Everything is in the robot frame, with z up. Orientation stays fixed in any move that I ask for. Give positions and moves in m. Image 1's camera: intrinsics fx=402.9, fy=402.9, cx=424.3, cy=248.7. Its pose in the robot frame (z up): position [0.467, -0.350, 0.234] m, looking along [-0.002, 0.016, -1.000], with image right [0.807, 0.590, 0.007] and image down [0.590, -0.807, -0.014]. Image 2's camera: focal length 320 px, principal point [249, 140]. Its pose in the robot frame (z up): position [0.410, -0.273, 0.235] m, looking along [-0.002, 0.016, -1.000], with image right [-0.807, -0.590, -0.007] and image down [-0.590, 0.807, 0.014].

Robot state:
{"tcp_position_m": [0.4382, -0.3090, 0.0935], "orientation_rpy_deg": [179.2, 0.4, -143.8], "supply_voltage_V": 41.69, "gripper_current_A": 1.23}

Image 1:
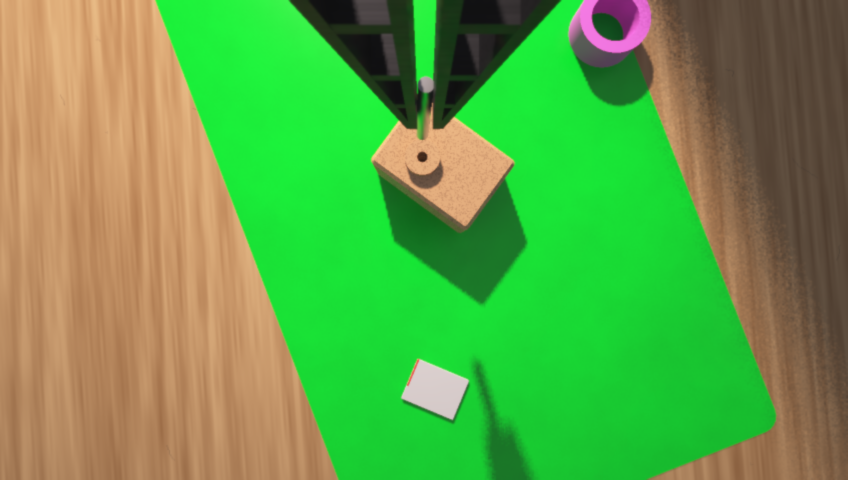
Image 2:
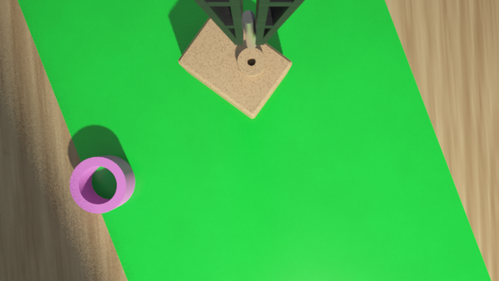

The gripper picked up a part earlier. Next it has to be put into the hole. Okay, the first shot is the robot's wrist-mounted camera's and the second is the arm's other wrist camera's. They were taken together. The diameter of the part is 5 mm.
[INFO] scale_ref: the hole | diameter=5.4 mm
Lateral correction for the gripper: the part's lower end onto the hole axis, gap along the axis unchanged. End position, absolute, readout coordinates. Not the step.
[0.4383, -0.3090, 0.0935]
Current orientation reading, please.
[179.2, 0.4, -143.8]
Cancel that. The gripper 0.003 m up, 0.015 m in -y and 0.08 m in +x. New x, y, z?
[0.5182, -0.3240, 0.0965]
